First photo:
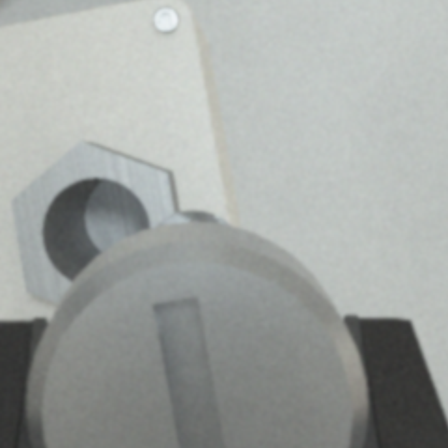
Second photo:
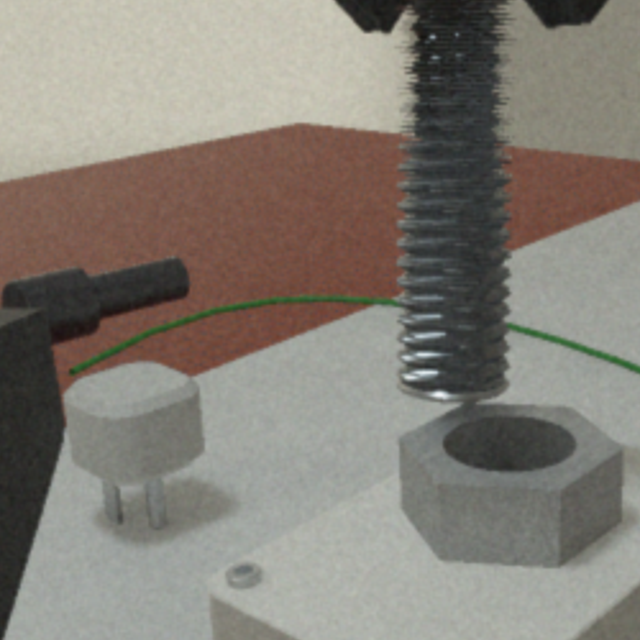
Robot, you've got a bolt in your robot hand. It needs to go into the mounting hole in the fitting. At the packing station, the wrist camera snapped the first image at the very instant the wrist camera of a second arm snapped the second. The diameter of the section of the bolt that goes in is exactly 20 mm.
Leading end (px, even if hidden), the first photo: (194, 259)
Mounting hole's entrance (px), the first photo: (96, 232)
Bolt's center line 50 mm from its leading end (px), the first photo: (195, 330)
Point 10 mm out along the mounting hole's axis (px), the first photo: (87, 236)
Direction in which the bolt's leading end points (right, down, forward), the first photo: [0.04, -0.09, 1.00]
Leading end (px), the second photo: (452, 388)
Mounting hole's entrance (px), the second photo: (509, 442)
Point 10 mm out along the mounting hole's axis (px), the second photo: (509, 383)
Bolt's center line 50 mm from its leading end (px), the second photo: (455, 93)
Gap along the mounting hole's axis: 2.3 mm
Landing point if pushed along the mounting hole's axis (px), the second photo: (452, 400)
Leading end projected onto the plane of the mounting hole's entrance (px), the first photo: (194, 258)
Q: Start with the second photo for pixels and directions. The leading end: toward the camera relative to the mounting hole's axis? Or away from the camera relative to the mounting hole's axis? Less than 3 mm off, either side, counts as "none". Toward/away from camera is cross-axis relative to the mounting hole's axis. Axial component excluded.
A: Away
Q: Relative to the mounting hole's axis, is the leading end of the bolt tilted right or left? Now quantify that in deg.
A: Left, 1°
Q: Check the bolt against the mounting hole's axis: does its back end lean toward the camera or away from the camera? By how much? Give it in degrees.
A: Away, 7°
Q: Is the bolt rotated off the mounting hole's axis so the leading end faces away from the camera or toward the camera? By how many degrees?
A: Toward, 7°
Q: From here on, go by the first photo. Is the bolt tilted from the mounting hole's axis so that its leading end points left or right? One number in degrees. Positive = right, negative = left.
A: -4
